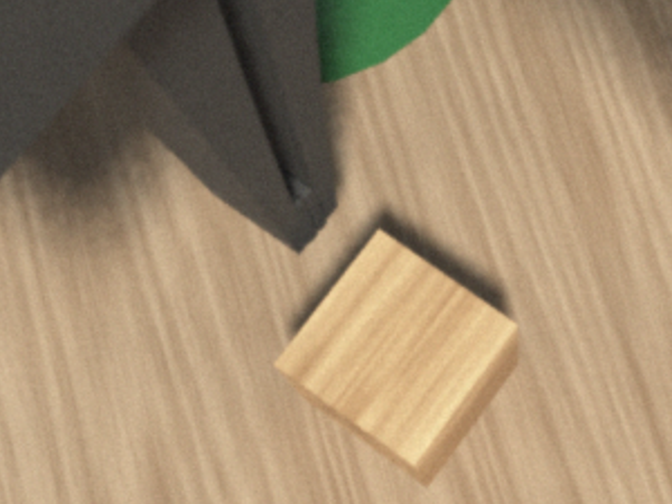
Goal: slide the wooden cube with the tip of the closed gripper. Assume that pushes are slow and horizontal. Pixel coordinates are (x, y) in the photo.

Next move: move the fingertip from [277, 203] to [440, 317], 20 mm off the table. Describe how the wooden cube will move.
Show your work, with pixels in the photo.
In the photo, it goes mostly right.
The center of mass is at [404, 364]. Projected to the push's height, it's at [399, 353].
The push's line passes above the center of mass.
Pushing right, above the center of mass, turns it clockwise.
Answer: It slides, and turns clockwise by about 35° (seen from above).
